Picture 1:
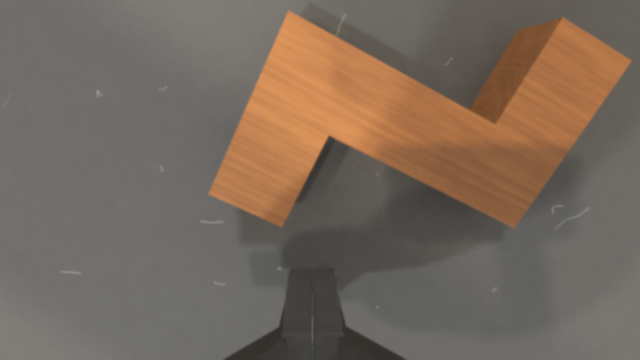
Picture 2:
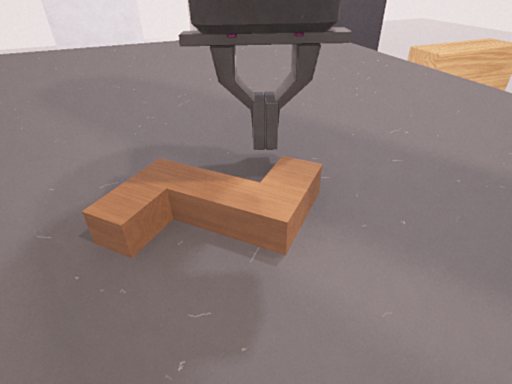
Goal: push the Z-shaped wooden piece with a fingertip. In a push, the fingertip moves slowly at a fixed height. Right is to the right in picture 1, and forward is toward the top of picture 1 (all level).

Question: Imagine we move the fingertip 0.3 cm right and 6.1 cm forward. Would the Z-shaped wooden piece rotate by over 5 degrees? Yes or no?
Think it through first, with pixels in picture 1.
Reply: The push goes from (312, 297) to (322, 109).
In picture 1, it goes mostly up.
The center of mass is at (402, 126). Projected to the push's height, it's at (407, 128).
The push's line passes left of the center of mass.
Pushing up, left of the center of mass, turns it clockwise.
Answer: Yes
